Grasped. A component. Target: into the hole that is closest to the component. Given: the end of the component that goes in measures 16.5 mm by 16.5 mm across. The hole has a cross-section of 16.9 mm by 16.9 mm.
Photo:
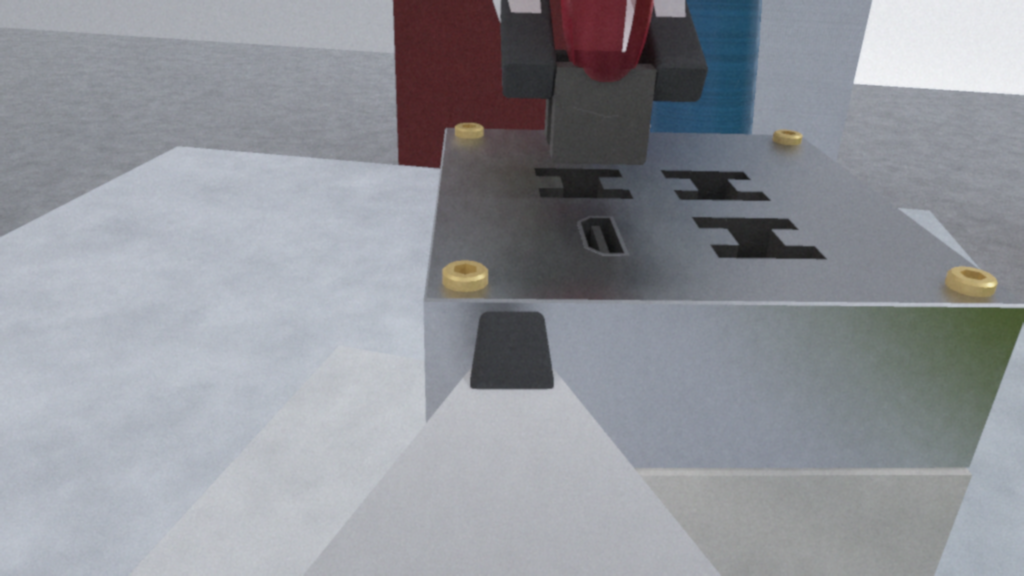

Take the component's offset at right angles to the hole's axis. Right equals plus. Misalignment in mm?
1.6 mm
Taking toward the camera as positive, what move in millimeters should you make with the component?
-1.6 mm
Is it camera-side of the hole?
Yes.
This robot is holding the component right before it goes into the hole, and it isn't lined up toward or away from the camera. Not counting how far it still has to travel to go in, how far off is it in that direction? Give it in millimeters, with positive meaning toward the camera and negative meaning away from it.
+1.6 mm
